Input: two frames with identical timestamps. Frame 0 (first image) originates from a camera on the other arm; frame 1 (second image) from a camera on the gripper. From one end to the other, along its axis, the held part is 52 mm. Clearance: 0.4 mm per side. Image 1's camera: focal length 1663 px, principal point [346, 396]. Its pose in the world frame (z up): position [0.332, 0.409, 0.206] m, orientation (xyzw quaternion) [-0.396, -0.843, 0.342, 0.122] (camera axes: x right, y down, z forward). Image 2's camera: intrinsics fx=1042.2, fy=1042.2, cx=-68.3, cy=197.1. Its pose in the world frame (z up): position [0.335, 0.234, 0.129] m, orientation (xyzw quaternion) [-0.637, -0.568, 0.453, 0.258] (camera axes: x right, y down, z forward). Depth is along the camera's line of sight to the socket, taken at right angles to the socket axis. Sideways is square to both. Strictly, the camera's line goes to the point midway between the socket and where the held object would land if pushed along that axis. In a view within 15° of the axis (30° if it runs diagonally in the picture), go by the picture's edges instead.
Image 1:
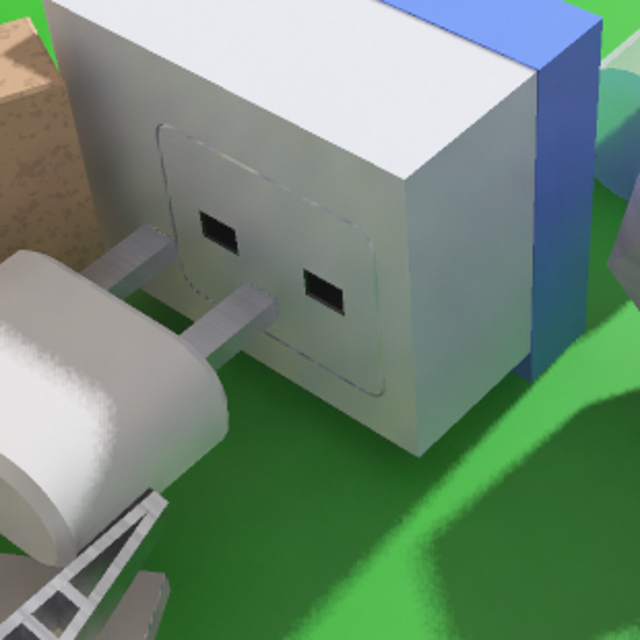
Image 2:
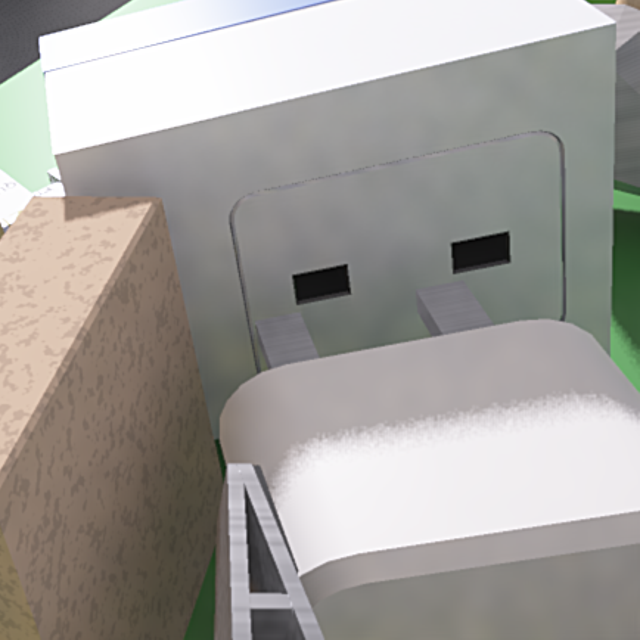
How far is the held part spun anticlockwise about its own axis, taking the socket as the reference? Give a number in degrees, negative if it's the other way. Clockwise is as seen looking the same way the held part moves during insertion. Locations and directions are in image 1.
0
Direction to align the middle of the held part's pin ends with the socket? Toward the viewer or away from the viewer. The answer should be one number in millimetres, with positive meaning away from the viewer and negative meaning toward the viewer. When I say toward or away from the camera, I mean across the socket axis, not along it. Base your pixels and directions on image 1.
-6.2
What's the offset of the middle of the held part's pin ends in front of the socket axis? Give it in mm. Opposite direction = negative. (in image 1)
-6.2
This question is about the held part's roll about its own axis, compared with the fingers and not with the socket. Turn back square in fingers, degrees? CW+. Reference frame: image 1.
+17°
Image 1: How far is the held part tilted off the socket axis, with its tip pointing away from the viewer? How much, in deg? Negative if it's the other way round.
0
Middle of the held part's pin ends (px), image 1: [213, 268]
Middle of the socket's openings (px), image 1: [270, 262]
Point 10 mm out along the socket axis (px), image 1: [225, 298]
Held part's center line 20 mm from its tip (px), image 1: [119, 341]
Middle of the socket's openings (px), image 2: [400, 269]
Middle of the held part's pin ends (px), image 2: [357, 310]
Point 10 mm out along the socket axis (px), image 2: [424, 309]
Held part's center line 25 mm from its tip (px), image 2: [419, 431]
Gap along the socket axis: 5.1 mm
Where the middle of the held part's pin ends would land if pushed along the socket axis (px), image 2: [346, 289]
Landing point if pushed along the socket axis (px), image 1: [235, 250]
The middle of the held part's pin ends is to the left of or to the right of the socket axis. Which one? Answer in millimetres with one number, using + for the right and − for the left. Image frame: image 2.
-7.8
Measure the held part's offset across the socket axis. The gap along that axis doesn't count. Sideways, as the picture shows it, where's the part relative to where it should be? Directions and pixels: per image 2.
Too far left
